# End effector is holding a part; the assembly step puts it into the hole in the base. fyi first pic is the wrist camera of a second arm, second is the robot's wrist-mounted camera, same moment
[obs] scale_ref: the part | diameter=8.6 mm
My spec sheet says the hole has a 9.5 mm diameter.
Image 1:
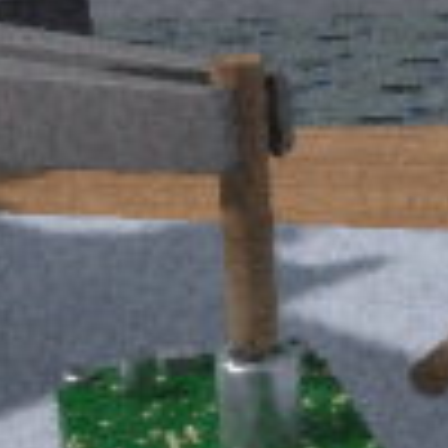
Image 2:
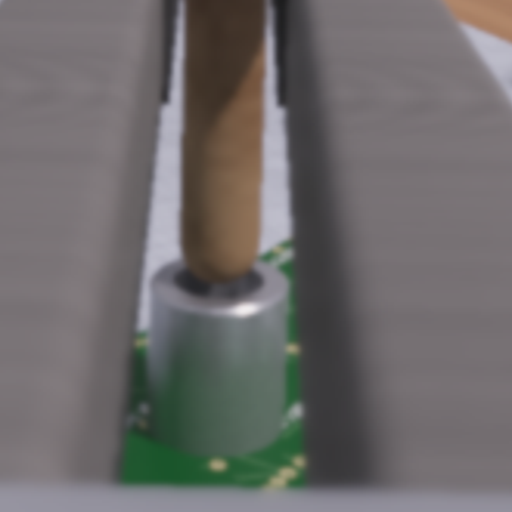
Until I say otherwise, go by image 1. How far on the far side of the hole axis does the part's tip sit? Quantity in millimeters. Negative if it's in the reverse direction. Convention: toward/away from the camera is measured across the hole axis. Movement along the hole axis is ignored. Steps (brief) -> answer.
Image 1: tip at (255, 351), hole at (256, 352)
Image 2: tip at (218, 279), hole at (218, 280)
Let g be the gap along the axis, d the offset away from image 1's camera, and s the offset to the right in image 1
s ≈ -0.1 mm
In image 1 it looks 0.2 mm out along the axis: 0.93 g + 0.37 d = 0.2
In image 2 it looks 0.0 mm across the axis (right is positive): -0.67 d - 0.74 s = 0.0
Solving: g = 0.2 mm, d = 0.1 mm
So: 0.1
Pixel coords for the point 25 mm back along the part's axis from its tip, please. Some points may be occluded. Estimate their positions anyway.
(246, 213)
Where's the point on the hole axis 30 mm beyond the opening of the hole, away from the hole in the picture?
(245, 185)
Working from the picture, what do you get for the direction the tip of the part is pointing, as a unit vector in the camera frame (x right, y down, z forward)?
[0.08, 0.90, 0.42]
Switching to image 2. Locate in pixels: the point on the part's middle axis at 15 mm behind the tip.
(222, 142)
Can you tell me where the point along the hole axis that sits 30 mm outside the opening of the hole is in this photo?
(226, 2)
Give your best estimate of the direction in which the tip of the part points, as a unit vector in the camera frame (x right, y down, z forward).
[-0.03, 0.98, 0.17]
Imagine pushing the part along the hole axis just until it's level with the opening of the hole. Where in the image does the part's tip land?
(218, 280)
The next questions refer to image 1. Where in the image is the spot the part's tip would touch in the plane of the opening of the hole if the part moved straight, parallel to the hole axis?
(255, 352)
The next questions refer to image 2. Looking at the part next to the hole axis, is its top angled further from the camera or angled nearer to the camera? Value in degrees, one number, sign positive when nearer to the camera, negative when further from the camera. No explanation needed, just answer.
0
